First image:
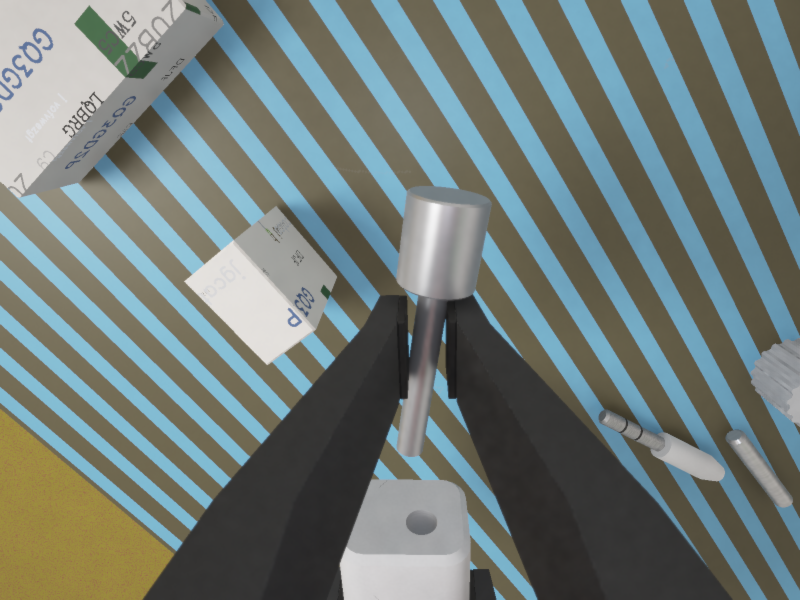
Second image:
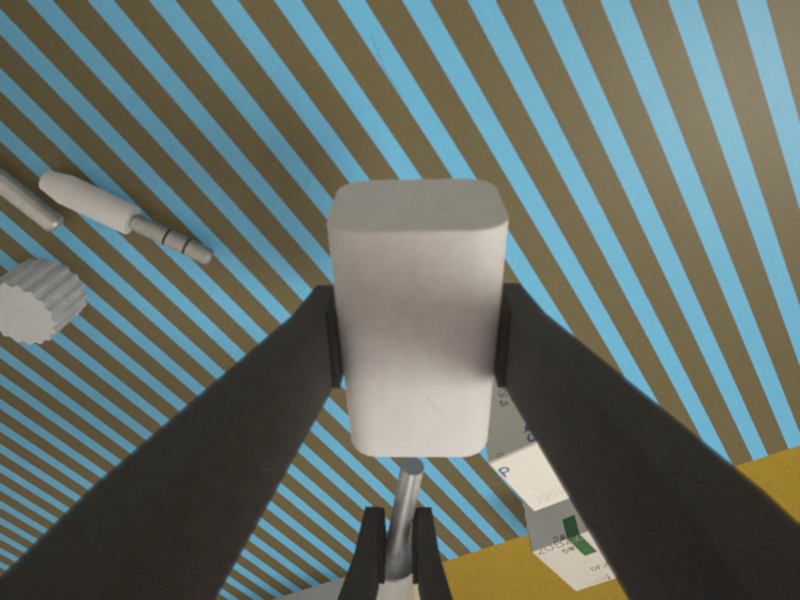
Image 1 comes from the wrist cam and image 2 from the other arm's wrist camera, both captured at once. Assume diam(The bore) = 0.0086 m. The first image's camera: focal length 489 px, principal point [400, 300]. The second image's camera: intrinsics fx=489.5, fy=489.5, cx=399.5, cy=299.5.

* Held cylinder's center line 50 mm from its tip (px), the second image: [392, 561]
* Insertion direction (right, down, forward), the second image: [-0.03, -0.85, -0.53]
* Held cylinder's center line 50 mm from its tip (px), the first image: [437, 269]
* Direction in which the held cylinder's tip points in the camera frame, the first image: [-0.12, 0.91, 0.40]
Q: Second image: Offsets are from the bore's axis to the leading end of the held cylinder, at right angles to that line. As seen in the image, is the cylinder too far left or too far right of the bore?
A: Too far right
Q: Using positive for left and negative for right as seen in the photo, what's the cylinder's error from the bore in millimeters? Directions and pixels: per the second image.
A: -2.9 mm
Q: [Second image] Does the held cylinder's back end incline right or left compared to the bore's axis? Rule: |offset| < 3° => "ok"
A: Left
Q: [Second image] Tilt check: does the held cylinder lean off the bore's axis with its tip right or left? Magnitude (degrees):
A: Right, 9°
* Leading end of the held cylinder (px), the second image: [412, 465]
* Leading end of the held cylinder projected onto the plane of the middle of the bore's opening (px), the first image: [411, 509]
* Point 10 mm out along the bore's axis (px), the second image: [402, 451]
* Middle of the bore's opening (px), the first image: [421, 522]
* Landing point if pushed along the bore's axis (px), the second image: [411, 413]
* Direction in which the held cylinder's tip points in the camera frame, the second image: [0.13, -0.85, -0.52]
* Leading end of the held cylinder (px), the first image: [409, 447]
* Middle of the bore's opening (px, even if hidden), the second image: [401, 425]
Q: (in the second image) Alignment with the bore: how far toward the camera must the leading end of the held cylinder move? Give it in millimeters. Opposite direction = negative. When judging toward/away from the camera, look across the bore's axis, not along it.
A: 4.2
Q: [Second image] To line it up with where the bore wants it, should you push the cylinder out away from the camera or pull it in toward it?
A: Pull in
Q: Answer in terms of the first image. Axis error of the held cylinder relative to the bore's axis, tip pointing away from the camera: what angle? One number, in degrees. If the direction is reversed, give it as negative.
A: 1
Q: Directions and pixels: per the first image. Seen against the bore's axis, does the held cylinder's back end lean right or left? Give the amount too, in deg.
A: Right, 9°
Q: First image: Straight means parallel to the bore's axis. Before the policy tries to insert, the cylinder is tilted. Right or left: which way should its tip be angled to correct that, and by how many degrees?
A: Right, 9 degrees
